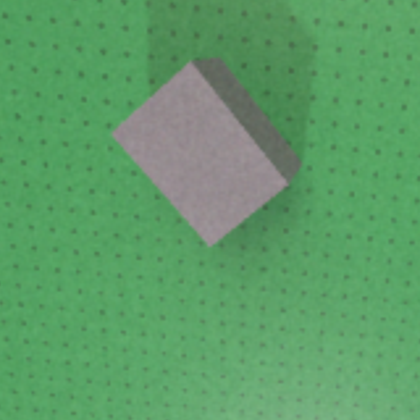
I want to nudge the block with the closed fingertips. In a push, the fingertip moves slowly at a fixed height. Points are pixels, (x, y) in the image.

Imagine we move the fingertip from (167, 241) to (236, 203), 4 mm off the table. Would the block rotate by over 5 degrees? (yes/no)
yes
